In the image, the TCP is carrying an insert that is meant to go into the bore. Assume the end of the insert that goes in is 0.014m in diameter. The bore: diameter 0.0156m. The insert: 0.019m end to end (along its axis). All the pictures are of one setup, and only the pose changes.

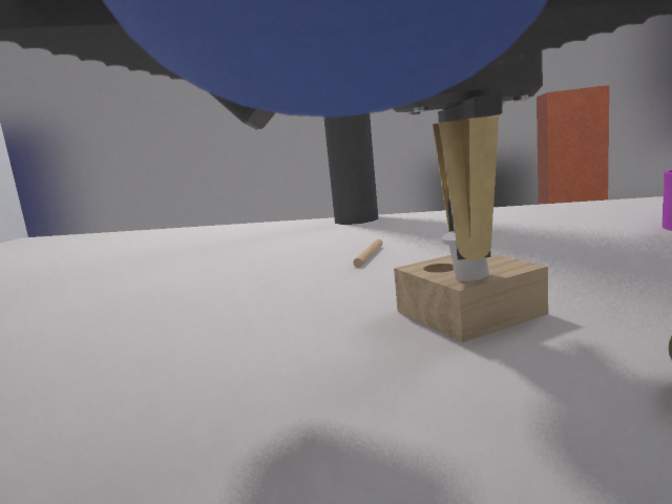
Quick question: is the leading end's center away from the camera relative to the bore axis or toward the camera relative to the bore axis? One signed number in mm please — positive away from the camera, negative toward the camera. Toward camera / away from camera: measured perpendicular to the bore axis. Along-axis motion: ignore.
-17.9
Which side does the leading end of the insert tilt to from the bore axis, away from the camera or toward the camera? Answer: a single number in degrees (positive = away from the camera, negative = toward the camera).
2
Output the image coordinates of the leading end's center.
[472, 275]

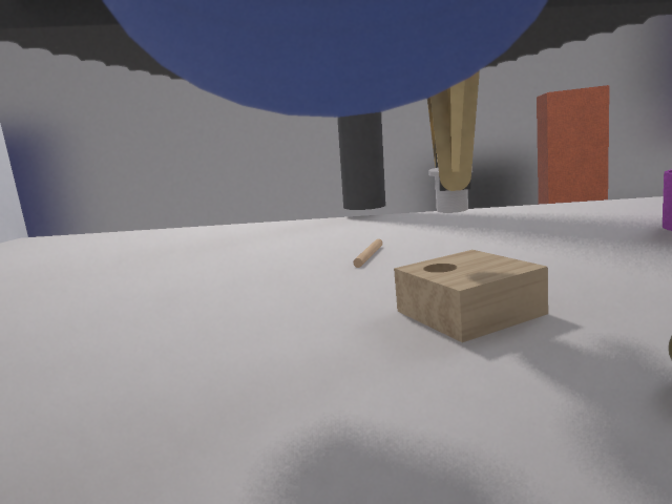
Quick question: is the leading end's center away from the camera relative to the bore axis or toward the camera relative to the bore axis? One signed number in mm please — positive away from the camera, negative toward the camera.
2.0
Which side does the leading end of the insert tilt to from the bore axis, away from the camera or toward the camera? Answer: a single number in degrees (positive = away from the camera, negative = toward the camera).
3
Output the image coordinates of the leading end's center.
[452, 209]

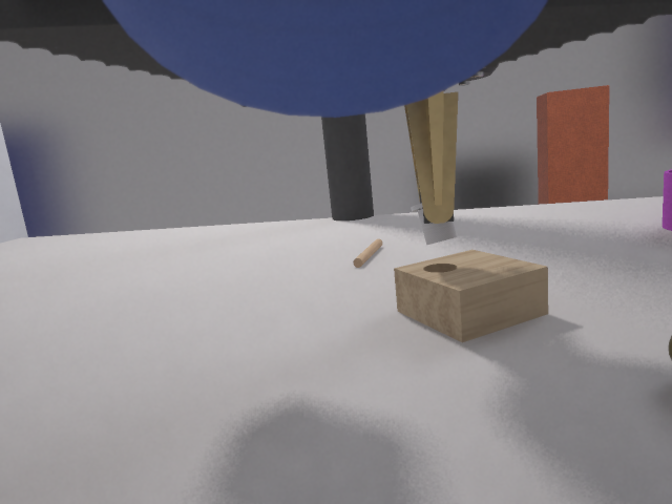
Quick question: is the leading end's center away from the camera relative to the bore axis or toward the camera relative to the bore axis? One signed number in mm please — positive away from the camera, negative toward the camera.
-1.4
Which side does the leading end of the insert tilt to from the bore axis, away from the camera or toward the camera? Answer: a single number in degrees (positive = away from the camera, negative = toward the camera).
-12
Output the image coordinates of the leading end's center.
[441, 241]

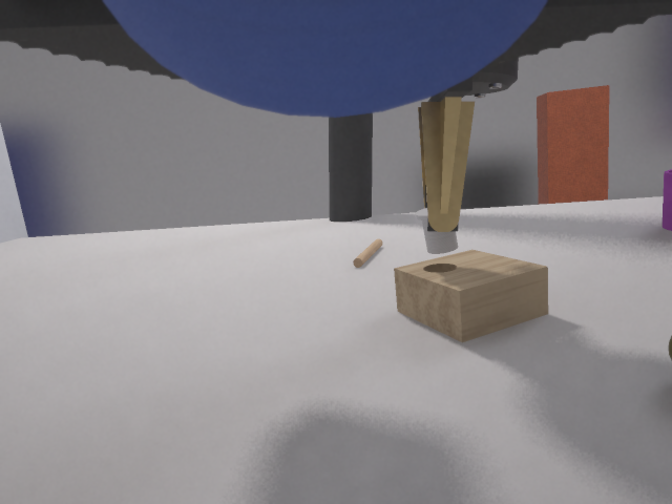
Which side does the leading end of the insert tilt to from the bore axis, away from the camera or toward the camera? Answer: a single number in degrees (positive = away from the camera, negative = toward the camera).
3
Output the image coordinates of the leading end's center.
[442, 249]

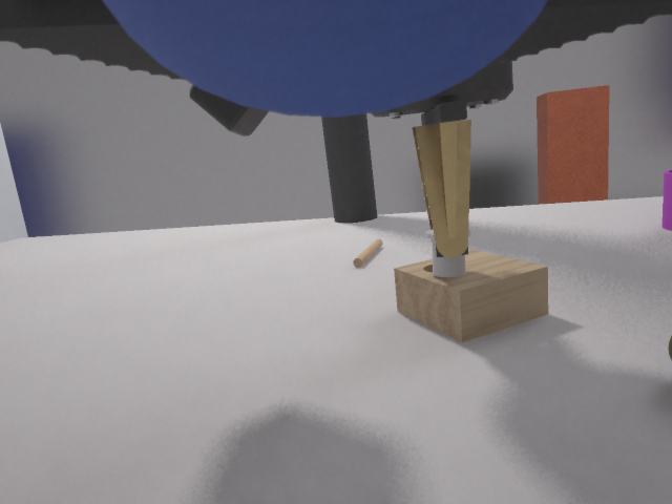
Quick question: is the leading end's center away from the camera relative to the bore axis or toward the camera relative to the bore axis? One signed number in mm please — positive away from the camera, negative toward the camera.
-12.7
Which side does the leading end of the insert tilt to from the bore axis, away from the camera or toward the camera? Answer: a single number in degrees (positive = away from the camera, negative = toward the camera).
-2
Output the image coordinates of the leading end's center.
[449, 273]

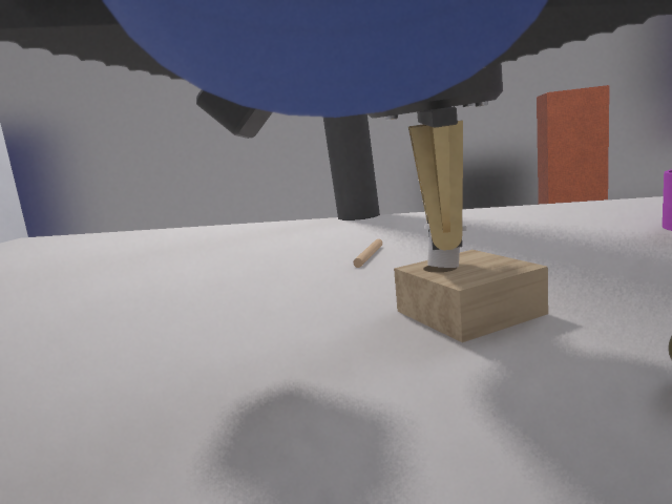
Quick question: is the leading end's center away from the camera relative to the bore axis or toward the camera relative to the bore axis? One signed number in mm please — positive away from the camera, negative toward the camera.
-1.4
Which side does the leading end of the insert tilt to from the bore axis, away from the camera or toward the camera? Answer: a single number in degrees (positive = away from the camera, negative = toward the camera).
-8
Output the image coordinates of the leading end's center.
[443, 265]

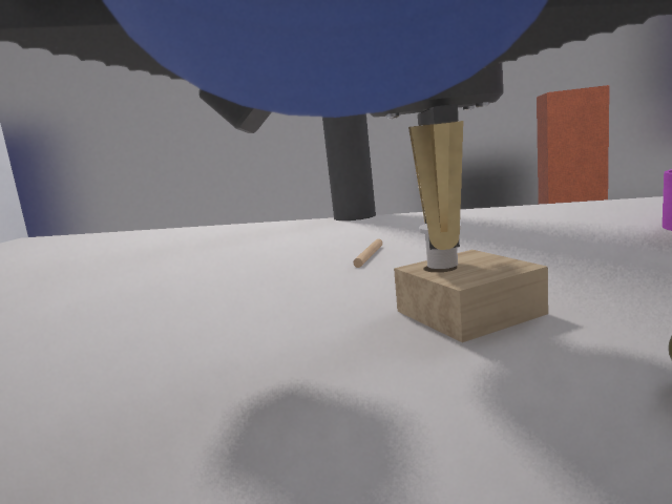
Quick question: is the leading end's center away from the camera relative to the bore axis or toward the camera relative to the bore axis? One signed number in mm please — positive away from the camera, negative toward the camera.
1.9
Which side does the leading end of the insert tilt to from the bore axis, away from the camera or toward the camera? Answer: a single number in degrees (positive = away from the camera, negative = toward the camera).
1
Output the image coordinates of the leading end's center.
[442, 264]

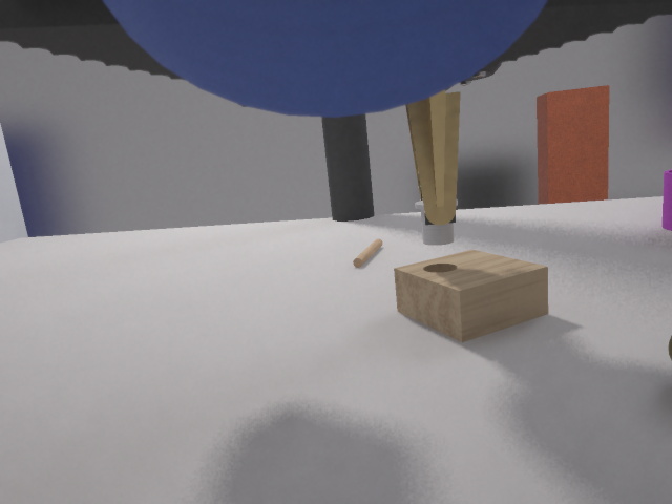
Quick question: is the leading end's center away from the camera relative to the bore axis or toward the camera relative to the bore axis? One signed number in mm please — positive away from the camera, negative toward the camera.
0.0
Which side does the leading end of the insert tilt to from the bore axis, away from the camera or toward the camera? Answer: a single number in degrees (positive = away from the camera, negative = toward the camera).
0
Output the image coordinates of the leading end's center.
[438, 241]
